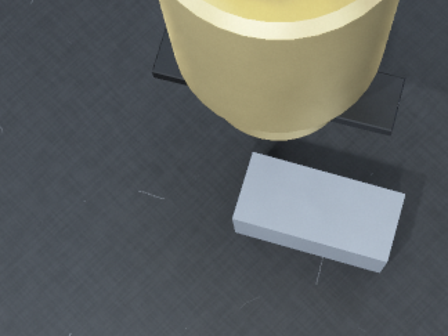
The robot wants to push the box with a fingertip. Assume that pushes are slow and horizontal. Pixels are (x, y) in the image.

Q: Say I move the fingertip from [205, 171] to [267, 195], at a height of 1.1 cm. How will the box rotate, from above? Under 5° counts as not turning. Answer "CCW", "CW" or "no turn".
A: no turn
